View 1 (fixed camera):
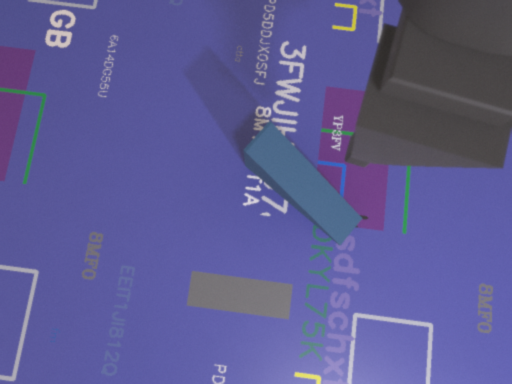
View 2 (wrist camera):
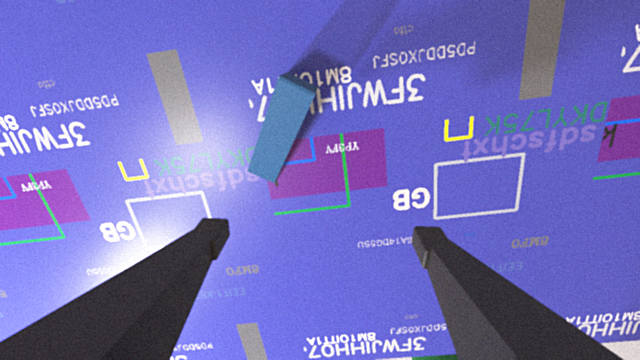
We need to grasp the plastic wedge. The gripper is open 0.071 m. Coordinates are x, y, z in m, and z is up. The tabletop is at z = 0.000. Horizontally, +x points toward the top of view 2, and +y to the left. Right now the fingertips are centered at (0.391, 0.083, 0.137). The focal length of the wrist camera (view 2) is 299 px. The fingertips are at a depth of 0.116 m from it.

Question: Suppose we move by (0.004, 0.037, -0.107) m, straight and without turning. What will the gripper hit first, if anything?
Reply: Nothing

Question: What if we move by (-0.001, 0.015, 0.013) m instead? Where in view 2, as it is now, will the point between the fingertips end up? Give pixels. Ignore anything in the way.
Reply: (276, 253)

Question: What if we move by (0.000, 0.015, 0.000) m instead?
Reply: (281, 230)
